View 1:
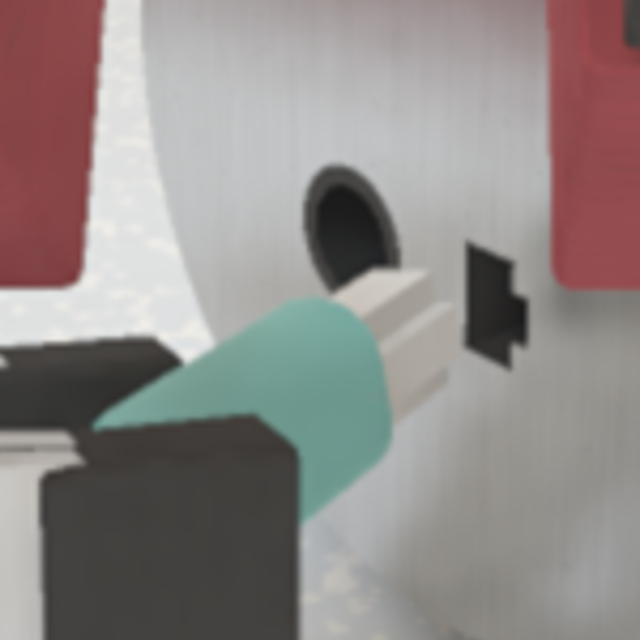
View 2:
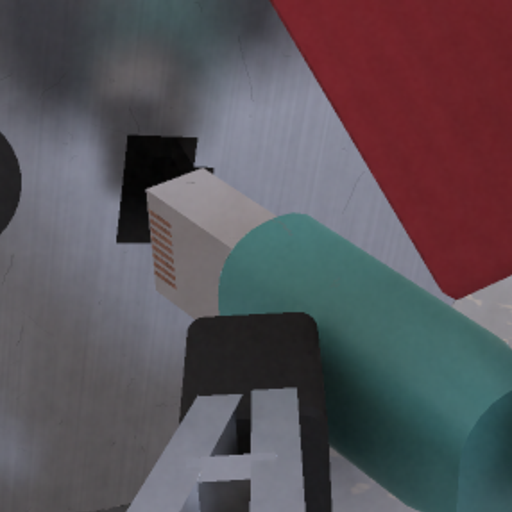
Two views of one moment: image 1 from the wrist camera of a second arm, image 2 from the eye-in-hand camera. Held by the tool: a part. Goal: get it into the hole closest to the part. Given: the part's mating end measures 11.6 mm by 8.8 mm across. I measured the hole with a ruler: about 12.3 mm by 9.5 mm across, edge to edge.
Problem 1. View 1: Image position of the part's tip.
(412, 325)
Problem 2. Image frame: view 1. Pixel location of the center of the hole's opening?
(488, 306)
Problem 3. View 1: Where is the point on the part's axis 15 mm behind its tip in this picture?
(331, 383)
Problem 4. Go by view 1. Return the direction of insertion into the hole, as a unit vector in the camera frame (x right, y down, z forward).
[0.74, -0.27, 0.62]
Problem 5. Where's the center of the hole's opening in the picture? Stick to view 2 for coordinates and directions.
(156, 190)
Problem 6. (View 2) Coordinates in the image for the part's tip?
(177, 228)
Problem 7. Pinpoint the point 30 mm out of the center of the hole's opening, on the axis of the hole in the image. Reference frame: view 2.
(239, 338)
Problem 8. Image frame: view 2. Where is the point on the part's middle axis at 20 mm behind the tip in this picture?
(304, 318)
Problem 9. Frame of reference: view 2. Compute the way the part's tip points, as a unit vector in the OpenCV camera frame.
[-0.68, -0.48, 0.55]
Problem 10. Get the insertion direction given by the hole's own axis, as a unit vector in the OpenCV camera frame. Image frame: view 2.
[-0.39, -0.56, 0.73]
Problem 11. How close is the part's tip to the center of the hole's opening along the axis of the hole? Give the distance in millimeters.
10 mm
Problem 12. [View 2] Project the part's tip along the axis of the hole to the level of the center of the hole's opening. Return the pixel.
(153, 185)
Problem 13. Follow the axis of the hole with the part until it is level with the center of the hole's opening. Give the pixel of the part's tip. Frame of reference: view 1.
(486, 299)
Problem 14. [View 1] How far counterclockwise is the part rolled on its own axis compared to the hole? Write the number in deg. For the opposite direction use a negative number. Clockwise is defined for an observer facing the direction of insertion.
12.2
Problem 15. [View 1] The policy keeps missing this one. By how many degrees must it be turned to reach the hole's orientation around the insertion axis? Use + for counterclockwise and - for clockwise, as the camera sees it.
-12.2°
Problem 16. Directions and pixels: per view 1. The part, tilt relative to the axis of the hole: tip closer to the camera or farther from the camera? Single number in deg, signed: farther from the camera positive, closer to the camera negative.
18.2
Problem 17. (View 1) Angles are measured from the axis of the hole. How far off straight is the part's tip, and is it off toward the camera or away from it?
18.2°, away from the camera
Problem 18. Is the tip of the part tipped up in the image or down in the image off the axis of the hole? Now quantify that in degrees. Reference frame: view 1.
9.3 degrees up
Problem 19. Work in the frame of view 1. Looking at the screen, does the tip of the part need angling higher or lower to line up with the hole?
Lower
